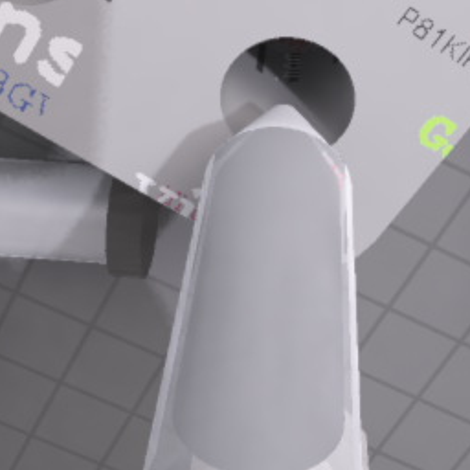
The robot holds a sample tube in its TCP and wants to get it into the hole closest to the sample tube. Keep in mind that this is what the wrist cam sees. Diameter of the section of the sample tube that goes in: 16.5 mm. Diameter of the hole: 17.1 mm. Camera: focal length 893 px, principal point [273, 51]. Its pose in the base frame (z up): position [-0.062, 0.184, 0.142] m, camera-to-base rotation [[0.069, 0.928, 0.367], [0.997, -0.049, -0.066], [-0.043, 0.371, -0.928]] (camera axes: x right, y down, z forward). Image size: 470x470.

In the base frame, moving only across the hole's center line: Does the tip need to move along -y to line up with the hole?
no
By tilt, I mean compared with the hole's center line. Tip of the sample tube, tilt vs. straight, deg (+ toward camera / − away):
6.1°
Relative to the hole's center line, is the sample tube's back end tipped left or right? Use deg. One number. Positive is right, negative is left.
-0.3
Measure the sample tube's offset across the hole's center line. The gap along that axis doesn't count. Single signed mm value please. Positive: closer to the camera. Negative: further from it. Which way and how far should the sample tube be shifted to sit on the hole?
2.4
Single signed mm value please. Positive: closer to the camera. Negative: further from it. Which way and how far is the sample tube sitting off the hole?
-2.4
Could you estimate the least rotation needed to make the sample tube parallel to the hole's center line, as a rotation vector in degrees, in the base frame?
[-1, -6, 0]
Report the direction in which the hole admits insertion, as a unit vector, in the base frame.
[0.00, 0.00, -1.00]
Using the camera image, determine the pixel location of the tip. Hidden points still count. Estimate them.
[283, 118]
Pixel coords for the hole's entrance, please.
[287, 100]
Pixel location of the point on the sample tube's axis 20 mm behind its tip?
[274, 218]
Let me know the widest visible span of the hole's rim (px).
135 px
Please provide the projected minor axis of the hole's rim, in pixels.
122 px
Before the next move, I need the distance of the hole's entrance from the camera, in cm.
11.2 cm
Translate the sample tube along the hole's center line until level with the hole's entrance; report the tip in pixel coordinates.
[283, 116]
